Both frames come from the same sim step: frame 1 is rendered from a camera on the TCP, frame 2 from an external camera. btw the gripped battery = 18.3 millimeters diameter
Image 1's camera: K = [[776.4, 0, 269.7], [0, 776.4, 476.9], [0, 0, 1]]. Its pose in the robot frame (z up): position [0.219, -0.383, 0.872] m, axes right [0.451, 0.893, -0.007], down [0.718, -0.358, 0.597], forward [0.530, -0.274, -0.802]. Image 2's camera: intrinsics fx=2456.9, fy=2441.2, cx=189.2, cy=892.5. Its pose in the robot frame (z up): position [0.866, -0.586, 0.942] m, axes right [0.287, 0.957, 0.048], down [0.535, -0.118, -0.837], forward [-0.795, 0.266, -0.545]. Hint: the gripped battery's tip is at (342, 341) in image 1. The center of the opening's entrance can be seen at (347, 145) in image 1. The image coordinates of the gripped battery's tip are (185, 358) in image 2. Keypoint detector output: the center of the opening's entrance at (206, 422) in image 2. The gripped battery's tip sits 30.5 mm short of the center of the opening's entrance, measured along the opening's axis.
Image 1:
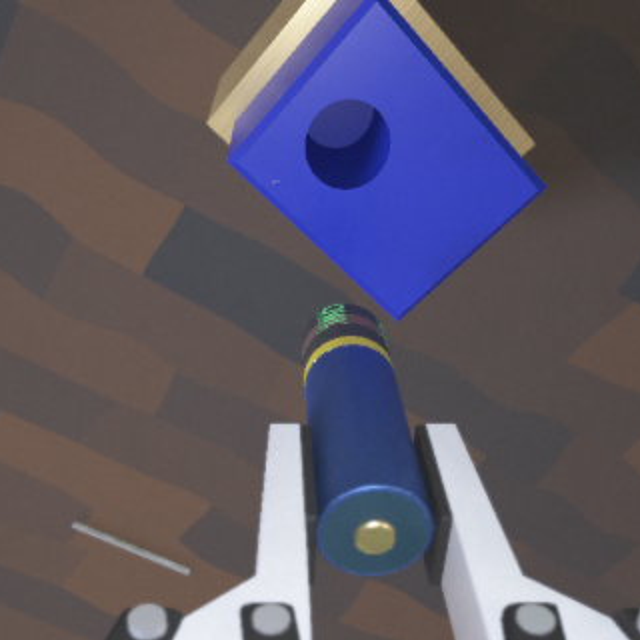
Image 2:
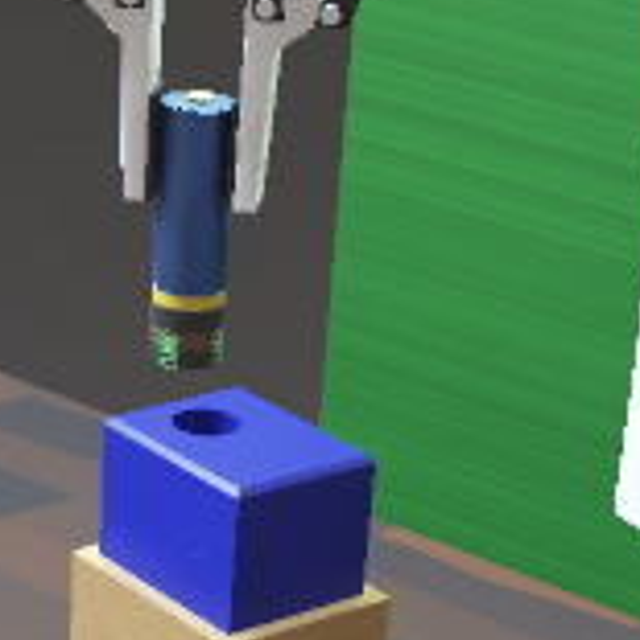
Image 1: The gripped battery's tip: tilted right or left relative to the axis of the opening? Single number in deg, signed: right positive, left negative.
0
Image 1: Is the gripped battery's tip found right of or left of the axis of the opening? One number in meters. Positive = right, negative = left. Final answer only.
-0.0095
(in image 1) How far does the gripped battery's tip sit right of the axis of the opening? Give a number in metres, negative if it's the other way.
-0.0095
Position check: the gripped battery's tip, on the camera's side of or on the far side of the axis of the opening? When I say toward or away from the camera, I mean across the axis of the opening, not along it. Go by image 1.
Far side
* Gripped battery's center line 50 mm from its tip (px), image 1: (365, 476)
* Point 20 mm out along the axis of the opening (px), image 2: (209, 352)
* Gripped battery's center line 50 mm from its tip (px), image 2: (196, 162)
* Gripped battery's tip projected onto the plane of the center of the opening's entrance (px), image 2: (179, 469)
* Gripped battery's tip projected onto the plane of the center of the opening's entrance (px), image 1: (334, 286)
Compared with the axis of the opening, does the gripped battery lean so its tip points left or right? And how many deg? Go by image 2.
0 degrees
